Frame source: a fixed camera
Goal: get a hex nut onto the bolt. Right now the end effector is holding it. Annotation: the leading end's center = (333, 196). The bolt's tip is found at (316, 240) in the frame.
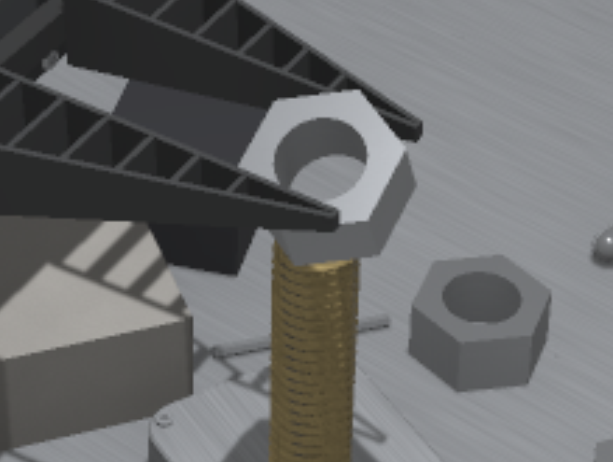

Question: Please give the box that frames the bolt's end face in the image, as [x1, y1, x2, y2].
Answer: [276, 214, 357, 266]

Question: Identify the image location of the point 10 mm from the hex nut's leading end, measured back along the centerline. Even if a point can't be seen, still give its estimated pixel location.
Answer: (325, 174)

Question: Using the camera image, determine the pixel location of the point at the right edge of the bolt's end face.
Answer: (357, 241)

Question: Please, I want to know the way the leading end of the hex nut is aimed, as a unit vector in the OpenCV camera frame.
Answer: [0.18, 0.53, 0.83]

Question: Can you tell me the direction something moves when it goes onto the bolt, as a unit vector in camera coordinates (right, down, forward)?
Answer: [-0.02, 0.83, 0.56]

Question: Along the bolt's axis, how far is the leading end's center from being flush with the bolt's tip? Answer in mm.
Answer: 13 mm

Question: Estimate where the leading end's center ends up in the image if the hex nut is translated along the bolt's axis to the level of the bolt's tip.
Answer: (331, 244)

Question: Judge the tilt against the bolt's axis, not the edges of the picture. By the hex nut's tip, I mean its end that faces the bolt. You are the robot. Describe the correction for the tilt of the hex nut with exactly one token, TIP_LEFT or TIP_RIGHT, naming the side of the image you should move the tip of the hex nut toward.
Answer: TIP_LEFT

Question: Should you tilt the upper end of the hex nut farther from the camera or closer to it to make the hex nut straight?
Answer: farther

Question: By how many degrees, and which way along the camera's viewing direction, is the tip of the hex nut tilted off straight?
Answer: 24° away from the camera

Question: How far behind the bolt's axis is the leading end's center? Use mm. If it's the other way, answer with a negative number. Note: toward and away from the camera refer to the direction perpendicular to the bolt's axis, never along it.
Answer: -1
